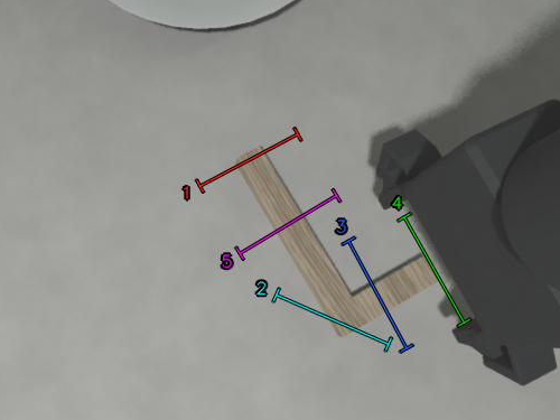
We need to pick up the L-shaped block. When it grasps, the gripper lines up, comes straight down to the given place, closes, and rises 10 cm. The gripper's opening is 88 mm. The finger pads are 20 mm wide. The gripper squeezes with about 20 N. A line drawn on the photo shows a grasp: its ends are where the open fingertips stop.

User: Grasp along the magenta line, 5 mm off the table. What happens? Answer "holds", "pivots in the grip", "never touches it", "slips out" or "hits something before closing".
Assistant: holds
